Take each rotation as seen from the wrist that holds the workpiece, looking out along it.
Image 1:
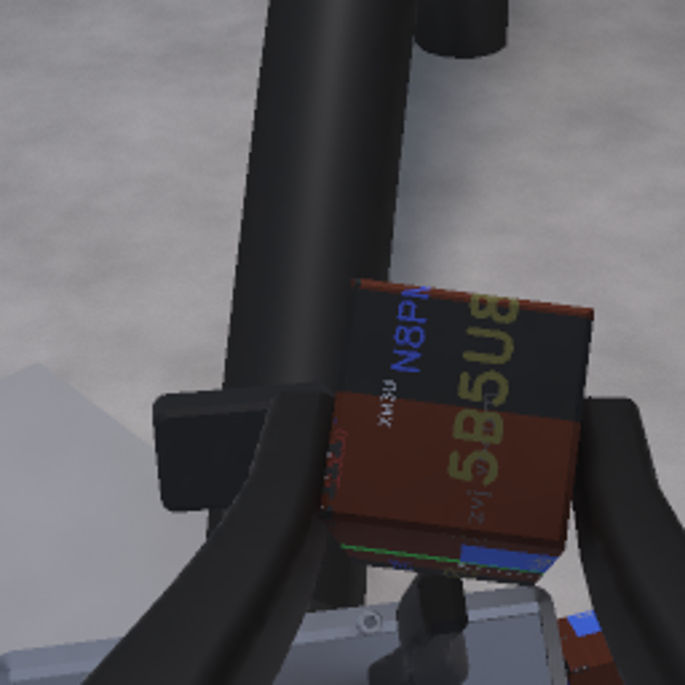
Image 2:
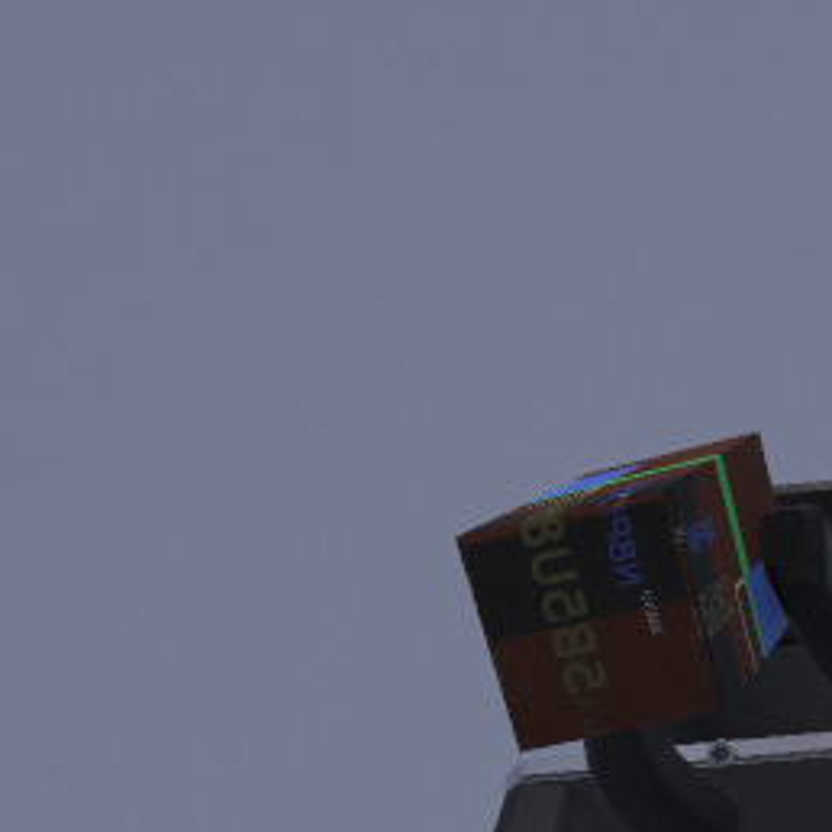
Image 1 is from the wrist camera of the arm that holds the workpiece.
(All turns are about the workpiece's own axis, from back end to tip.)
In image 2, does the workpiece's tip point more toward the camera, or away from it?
toward
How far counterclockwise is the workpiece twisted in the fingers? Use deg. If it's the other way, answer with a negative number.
-6
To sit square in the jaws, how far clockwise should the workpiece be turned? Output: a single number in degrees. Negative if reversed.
-6
